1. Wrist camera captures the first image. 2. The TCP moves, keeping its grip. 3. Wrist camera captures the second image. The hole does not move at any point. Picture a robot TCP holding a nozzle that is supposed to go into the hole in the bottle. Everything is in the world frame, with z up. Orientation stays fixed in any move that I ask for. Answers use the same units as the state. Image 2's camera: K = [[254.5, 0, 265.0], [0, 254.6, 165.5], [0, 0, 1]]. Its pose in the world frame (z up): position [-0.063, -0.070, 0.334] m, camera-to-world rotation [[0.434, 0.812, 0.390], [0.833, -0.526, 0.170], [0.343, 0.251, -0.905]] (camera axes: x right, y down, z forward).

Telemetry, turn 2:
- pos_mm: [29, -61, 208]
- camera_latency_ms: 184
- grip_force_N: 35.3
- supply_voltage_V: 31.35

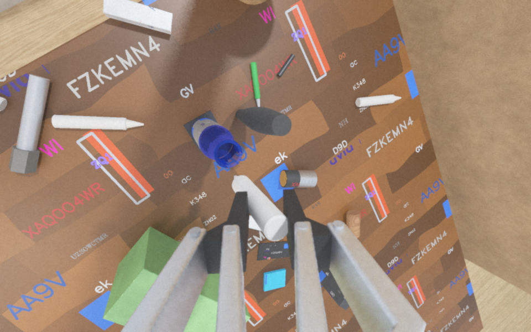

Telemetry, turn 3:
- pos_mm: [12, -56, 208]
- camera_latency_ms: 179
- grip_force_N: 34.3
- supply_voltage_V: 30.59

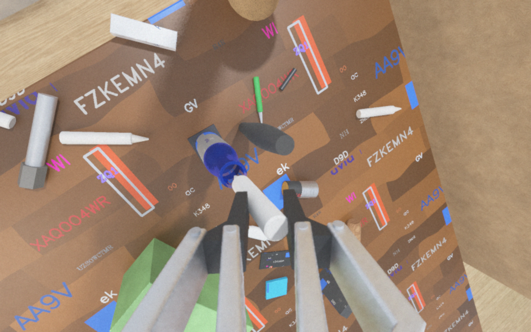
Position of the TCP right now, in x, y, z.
[12, -56, 208]
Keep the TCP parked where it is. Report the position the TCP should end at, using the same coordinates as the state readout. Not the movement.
[12, -56, 208]
